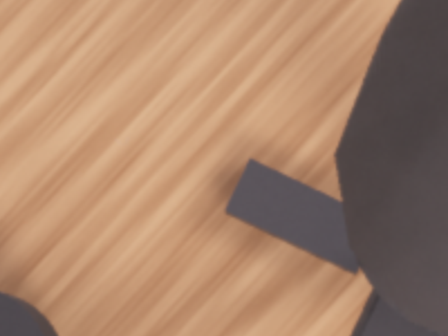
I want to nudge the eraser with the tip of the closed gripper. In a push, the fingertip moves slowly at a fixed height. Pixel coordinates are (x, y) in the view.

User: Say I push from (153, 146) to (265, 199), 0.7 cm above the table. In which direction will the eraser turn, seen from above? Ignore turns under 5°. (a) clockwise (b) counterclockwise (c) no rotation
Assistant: c
